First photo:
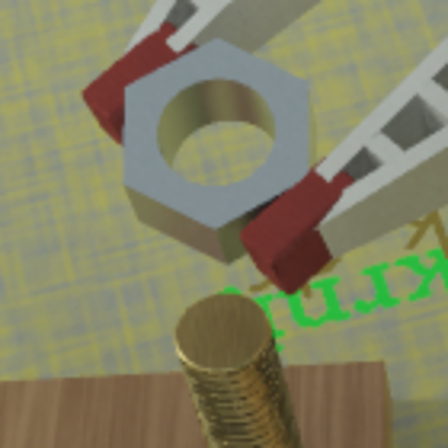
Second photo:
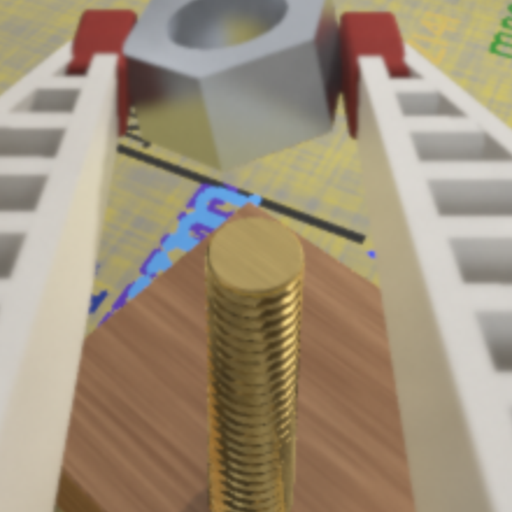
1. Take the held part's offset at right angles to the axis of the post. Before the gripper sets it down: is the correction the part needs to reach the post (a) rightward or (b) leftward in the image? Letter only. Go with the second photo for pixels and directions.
a

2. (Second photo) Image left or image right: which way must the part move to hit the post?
Image right

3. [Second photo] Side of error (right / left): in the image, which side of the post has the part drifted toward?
Left

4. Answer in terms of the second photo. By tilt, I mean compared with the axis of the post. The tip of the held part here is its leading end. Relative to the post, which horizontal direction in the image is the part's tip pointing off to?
Right

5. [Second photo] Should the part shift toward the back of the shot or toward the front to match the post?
Toward the back

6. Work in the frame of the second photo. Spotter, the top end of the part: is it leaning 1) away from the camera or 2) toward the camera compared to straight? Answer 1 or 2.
1
